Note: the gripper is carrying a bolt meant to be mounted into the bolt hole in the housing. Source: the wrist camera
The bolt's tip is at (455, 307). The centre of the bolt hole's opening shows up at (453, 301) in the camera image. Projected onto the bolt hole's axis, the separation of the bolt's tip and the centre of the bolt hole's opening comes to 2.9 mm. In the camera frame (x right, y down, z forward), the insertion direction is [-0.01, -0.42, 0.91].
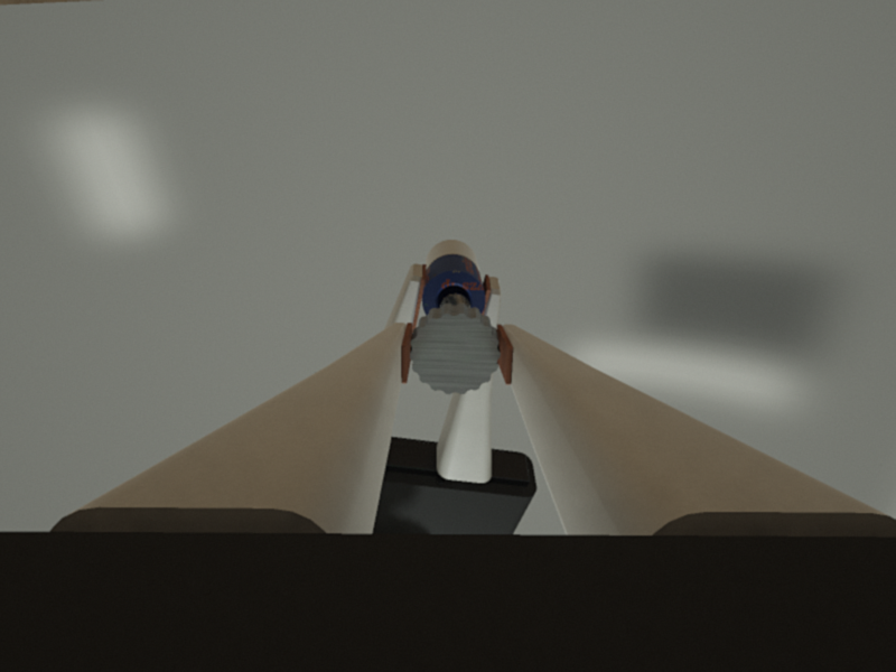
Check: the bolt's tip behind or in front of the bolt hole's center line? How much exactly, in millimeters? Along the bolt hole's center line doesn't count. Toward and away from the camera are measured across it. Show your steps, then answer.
Tip at (455, 307), bolt hole at (453, 301)
Gap along the axis ≈ 2.9 mm
Pushed straight in, it lands at (455, 304)
Its miss has a component of 3.7 px away from the viewer
Scale that way ≈ 2.38 px/mm
Offset = 3.7 / 2.38 = 1.6 mm
Final answer: 1.6 mm behind
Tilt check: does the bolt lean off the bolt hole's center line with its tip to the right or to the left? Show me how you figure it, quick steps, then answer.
Tip at (455, 307)
30 mm back along its center line: (454, 340)
If it were straight, that would be at (457, 340)
The difference has a component of 2.8 px to the left
At about 3.0 px/mm, that's 2.8 / 3.0 = 0.9 mm
Its back end leans asin(0.9 / 30) = 2° that way, so its tip points to the right
Final answer: right
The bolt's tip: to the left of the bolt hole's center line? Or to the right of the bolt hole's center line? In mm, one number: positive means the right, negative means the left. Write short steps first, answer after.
Tip at (455, 307), bolt hole at (453, 301)
Gap along the axis ≈ 2.9 mm
Pushed straight in, it lands at (455, 304)
Its miss has a component of 0.9 px to the right
Scale that way ≈ 2.55 px/mm
Offset = 0.9 / 2.55 = 0.4 mm
Final answer: 0.4
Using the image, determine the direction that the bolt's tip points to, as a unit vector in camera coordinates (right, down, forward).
[0.02, -0.42, 0.91]
